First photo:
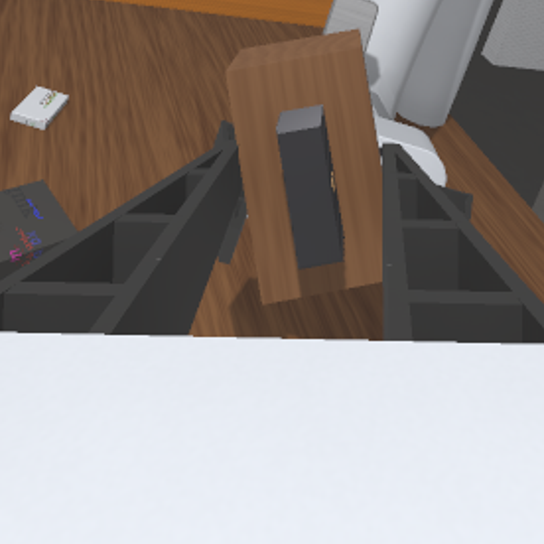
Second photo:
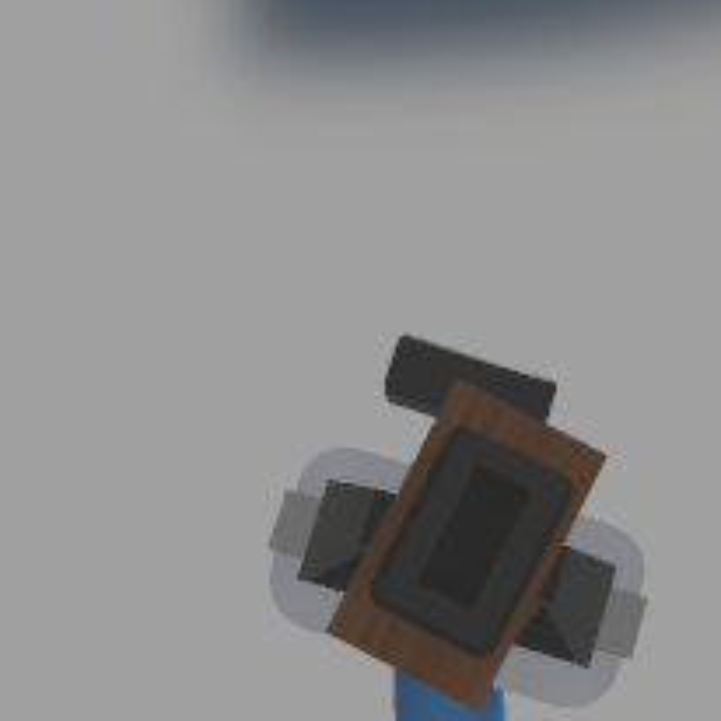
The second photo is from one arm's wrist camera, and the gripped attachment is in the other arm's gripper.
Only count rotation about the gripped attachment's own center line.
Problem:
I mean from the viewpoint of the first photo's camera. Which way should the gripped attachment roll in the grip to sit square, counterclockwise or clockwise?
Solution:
clockwise
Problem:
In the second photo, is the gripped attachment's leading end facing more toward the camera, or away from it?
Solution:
toward
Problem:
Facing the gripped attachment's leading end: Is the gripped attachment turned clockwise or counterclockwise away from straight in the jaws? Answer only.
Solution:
clockwise
